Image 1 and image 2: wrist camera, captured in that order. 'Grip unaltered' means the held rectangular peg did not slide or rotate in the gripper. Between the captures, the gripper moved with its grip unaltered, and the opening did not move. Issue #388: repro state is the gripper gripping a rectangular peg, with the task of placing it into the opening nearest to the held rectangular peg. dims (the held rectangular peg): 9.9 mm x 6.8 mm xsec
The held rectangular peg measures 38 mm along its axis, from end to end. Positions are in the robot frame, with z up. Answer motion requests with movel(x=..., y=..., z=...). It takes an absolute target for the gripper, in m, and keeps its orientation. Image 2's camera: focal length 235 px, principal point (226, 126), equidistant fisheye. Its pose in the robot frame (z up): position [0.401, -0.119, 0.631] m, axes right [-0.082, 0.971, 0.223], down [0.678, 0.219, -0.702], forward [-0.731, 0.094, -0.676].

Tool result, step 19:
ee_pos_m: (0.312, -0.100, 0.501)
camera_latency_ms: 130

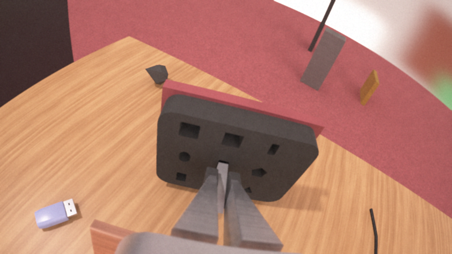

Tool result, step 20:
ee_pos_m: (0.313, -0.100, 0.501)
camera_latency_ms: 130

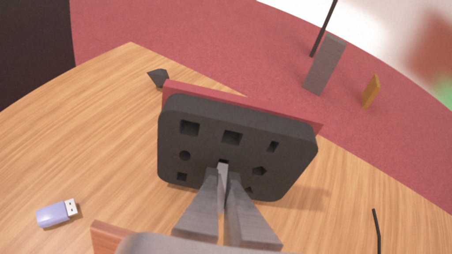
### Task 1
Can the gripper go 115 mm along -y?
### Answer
movel(x=0.313, y=-0.215, z=0.501)
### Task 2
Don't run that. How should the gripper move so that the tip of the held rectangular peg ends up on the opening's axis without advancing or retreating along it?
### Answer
movel(x=0.313, y=-0.100, z=0.501)
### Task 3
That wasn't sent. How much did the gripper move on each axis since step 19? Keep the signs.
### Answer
(0.001, 0.000, 0.000)
